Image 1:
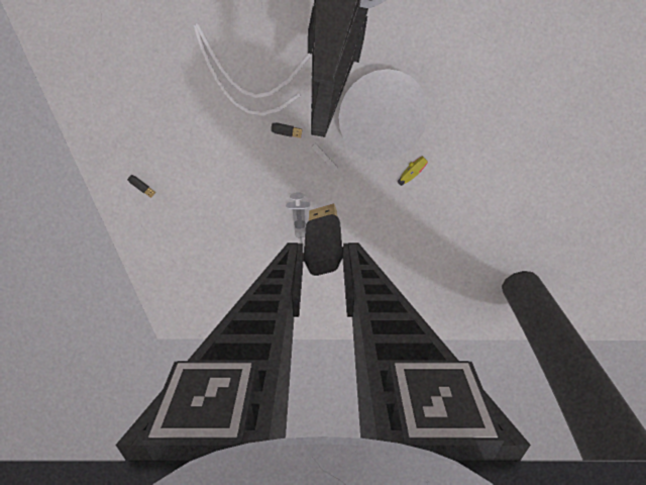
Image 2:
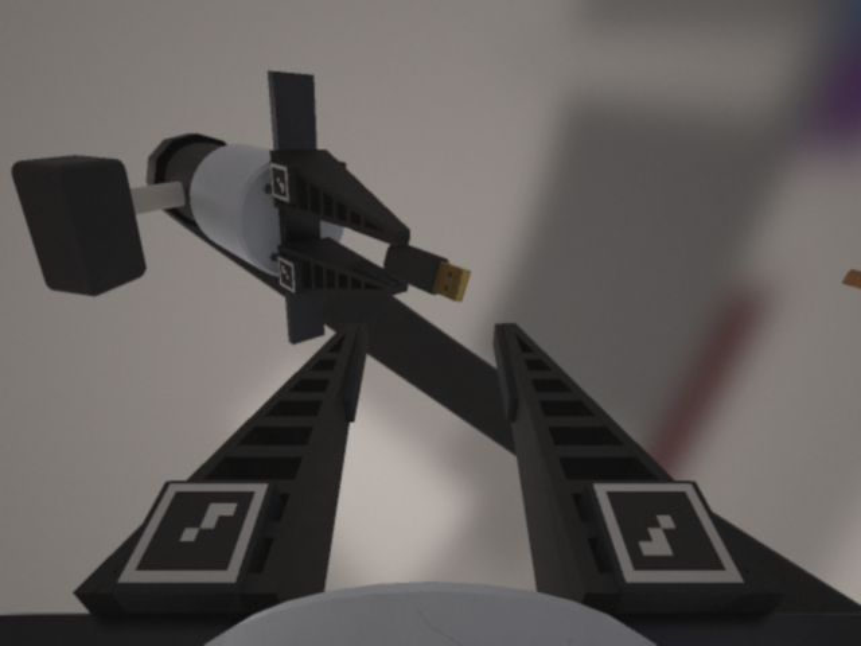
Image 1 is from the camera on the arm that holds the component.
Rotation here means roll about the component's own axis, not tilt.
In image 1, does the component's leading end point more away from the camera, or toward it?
away
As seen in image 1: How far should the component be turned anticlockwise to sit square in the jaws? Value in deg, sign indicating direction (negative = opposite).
-18
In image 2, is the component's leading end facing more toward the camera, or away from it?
toward
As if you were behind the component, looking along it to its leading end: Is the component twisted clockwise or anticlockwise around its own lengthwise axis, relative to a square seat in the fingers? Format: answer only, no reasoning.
anticlockwise
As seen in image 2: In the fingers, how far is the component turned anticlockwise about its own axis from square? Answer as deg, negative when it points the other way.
-18
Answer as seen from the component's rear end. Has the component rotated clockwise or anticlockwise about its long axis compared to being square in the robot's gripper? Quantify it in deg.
anticlockwise, 18°
